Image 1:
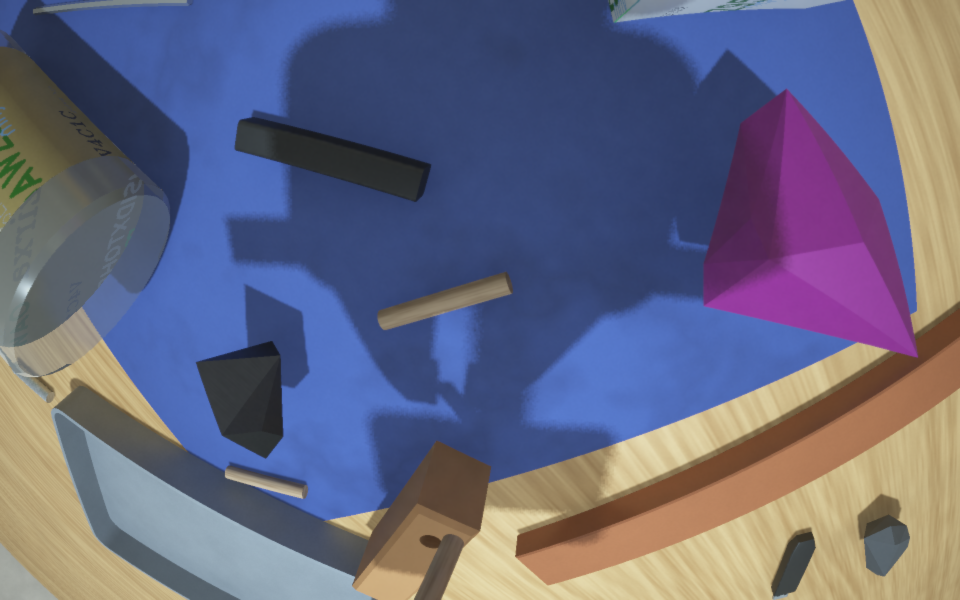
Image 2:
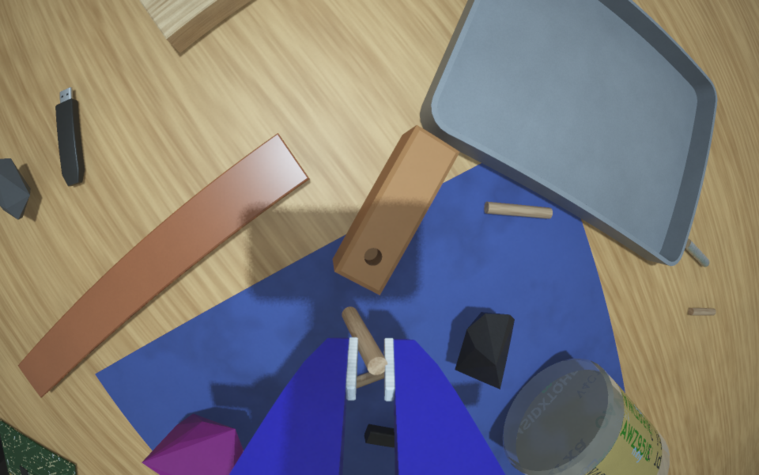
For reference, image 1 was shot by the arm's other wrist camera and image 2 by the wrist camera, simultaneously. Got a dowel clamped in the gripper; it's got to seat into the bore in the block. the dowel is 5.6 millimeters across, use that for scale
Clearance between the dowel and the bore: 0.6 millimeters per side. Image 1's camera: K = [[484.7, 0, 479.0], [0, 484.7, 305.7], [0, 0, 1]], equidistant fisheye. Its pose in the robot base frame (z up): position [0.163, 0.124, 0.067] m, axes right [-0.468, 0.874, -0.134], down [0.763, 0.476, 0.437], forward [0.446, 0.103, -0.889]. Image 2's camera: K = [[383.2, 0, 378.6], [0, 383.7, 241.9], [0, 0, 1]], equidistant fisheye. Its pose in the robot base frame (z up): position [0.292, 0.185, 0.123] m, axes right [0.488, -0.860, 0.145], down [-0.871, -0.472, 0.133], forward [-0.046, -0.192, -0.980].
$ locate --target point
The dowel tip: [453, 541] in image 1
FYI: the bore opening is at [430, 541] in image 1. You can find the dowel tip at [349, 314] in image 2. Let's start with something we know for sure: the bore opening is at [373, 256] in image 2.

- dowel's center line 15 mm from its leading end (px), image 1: [433, 587]
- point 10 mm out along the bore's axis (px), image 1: [423, 569]
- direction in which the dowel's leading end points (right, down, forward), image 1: [0.27, -0.35, 0.90]
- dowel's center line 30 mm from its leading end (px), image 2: [372, 355]
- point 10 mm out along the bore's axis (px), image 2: [376, 261]
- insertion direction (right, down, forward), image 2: [-0.15, -0.13, 0.98]
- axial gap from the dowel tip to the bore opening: 11.8 mm
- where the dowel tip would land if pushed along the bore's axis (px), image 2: [347, 304]
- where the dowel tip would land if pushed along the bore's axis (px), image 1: [461, 506]

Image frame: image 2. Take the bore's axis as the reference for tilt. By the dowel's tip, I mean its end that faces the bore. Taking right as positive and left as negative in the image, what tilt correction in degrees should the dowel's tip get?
8°

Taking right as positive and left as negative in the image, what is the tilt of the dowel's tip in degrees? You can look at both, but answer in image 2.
-8°

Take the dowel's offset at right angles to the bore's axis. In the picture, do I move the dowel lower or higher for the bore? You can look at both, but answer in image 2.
Move it higher in the picture.

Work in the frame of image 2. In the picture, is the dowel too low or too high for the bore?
It's too low in the picture.

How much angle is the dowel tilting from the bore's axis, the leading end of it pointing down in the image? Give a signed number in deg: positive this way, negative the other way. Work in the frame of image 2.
-5

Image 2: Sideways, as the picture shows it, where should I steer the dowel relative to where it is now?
Further right

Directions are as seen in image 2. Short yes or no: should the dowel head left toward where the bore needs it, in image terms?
No

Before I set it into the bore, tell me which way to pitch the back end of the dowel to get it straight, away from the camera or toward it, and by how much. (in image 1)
Away from the camera by 3°

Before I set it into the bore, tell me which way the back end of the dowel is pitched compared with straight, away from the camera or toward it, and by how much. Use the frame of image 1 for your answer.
Toward the camera by 3°

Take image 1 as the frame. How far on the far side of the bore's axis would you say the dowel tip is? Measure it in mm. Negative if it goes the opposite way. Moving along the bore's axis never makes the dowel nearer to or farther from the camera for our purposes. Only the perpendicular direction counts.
-19.6

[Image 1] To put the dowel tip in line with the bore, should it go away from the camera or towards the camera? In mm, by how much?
away, 19.6 mm
